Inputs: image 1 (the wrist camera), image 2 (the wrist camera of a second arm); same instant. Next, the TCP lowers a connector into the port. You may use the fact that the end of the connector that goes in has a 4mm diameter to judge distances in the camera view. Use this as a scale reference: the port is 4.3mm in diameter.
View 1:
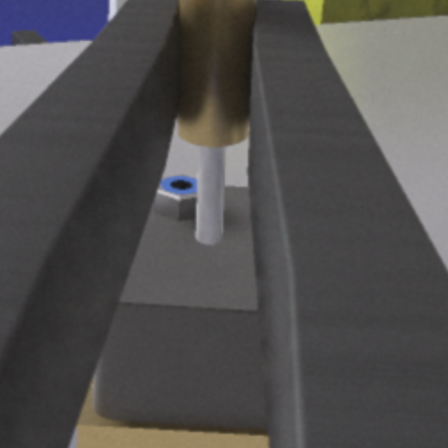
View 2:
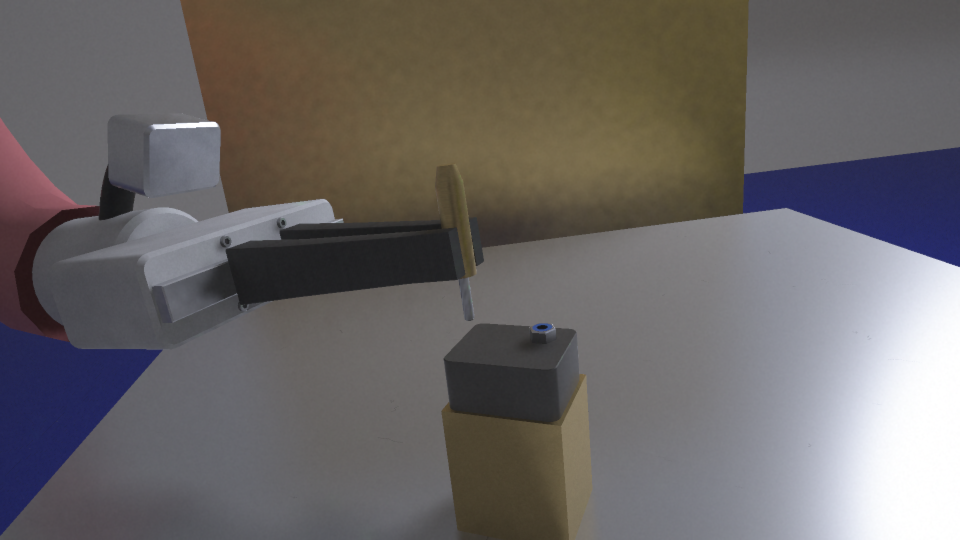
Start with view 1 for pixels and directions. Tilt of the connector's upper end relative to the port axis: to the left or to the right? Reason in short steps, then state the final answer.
Leading end at [209, 240]
30 mm back along its center line: [215, 53]
If it were straight, that would be at [223, 49]
The difference has a component of 7.4 px to the left
At about 7.07 px/mm, that's 7.4 / 7.07 = 1.0 mm
Its upper end leans asin(1.0 / 30) = 2° that way, so its leading end points to the right
Answer: left

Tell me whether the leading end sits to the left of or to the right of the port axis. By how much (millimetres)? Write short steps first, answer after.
Leading end at [209, 240], port at [181, 185]
Gap along the axis ≈ 3.9 mm
Pushed straight in, it lands at [207, 263]
Its miss has a component of 30.9 px to the right
Scale that way ≈ 6.01 px/mm
Offset = 30.9 / 6.01 = 5.1 mm
Answer: 5.1 mm right

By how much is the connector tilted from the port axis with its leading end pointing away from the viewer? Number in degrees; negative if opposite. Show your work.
If it were straight, the connector would be seen about 62° from end-on
It's seen about 58° from end-on
Its upper end leans 62 - 58 = 4° toward the viewer, so its leading end points away from the viewer
Answer: 4

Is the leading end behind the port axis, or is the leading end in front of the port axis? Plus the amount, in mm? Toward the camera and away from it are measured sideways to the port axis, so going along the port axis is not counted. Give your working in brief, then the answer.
View 1: leading end at [209, 240], port at [181, 185]
View 2: leading end at [469, 319], port at [542, 327]
Let g be the gap along the axis, d the offset away from view 1's camera, and s the offset to the right in view 1
s ≈ 5.1 mm
In view 1 it looks -8.0 mm out along the axis: 0.91 g + 0.42 d - 0.01 s = -8.0
In view 2 it looks -27.4 mm across the axis (right is positive): 0.96 d - 0.3 s = -27.4
Solving: g = 3.7 mm, d = -26.9 mm
Answer: 26.9 mm in front

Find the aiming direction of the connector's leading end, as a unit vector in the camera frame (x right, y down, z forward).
[-0.05, 0.95, 0.31]

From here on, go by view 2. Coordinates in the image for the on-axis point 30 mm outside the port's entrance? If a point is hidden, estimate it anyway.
[536, 251]

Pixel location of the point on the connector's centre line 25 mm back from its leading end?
[460, 257]

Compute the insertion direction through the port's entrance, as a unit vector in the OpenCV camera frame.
[0.10, 0.95, 0.30]

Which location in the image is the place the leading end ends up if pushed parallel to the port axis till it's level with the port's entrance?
[470, 329]

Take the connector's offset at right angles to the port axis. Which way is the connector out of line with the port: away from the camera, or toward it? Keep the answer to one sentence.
It is out of line away from the camera.
